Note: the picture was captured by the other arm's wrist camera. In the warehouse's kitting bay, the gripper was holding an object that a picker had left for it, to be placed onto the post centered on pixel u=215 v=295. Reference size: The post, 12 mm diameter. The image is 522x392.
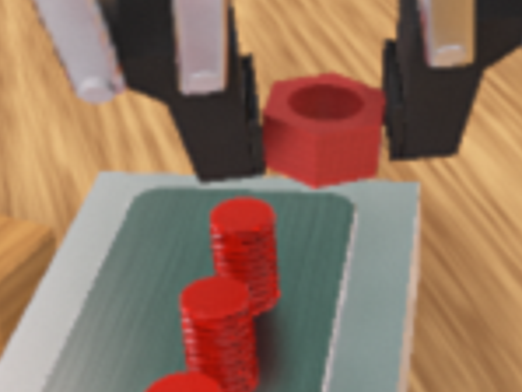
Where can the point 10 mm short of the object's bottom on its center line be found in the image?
(325, 103)

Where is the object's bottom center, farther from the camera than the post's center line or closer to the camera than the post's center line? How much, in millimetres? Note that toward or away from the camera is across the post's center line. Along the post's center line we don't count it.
20.1 mm farther

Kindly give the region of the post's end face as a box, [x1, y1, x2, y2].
[179, 275, 250, 315]

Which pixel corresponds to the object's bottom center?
(323, 155)

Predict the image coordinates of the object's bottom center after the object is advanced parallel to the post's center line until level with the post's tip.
(325, 223)

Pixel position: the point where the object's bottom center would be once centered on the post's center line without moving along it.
(208, 224)

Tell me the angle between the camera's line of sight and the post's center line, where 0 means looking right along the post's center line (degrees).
56

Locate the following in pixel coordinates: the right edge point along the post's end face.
(250, 292)

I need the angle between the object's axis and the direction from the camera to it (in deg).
59

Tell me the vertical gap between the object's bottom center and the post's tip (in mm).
13.4

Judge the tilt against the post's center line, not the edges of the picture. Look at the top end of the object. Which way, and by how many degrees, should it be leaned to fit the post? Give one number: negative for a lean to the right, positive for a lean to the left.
+3°

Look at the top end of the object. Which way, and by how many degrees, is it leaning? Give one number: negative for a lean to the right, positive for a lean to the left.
-3°
